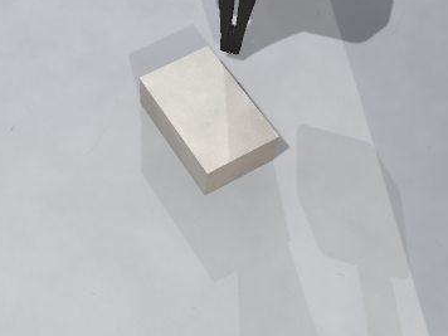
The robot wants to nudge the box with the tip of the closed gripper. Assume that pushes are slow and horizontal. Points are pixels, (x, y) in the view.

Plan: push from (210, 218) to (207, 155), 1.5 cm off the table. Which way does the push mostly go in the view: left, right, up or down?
up

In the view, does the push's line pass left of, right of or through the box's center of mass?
Through it

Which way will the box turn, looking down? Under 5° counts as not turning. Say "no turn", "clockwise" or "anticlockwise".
no turn
